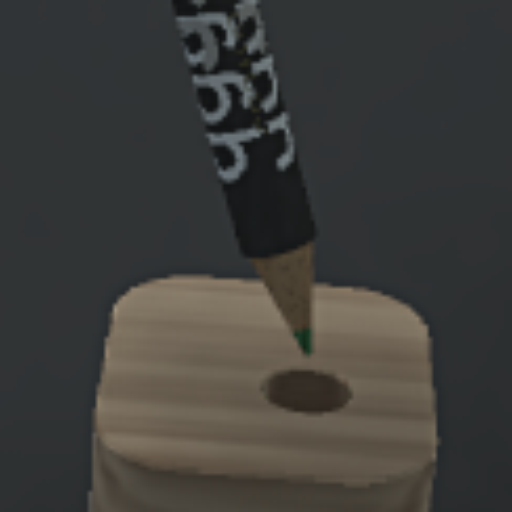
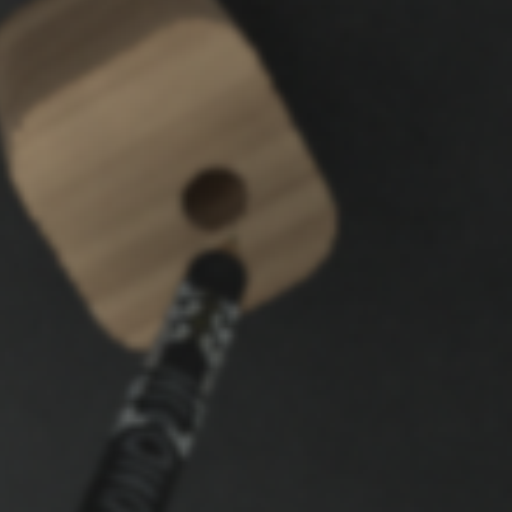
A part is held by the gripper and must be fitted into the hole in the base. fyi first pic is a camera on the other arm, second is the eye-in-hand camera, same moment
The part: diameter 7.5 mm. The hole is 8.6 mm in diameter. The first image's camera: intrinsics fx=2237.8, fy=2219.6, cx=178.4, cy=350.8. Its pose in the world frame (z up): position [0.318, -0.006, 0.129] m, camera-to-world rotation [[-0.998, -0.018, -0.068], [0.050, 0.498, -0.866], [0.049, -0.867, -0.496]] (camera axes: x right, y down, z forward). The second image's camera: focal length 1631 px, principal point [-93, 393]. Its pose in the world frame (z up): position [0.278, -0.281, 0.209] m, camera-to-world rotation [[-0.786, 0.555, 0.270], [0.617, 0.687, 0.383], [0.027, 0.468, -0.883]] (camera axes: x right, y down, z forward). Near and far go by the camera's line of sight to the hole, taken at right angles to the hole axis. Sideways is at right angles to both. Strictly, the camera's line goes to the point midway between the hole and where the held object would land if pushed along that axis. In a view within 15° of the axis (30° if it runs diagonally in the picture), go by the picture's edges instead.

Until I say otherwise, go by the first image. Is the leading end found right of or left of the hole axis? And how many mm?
Left, 0.2 mm
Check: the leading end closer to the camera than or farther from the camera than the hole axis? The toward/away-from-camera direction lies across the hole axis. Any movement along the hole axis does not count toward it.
Closer
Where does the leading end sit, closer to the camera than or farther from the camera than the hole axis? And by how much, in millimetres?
Closer, 3.1 mm
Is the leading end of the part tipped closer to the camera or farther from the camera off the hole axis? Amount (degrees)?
Closer, 8.8 degrees
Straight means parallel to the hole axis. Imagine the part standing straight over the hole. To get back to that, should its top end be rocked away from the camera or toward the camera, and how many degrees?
Toward the camera, 8.8 degrees.
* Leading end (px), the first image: [308, 353]
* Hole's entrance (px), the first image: [306, 389]
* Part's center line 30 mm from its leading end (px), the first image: [229, 59]
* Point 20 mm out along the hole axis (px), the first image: [323, 209]
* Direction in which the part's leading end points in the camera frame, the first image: [0.26, 0.91, 0.32]
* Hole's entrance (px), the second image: [214, 200]
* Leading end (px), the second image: [233, 238]
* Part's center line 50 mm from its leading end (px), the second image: [150, 440]
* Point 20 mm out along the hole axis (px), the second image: [248, 264]
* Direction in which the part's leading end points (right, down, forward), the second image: [0.33, -0.47, 0.82]
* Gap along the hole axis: 5.8 mm
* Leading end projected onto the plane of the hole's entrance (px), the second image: [223, 220]
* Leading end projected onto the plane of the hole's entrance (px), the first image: [303, 405]
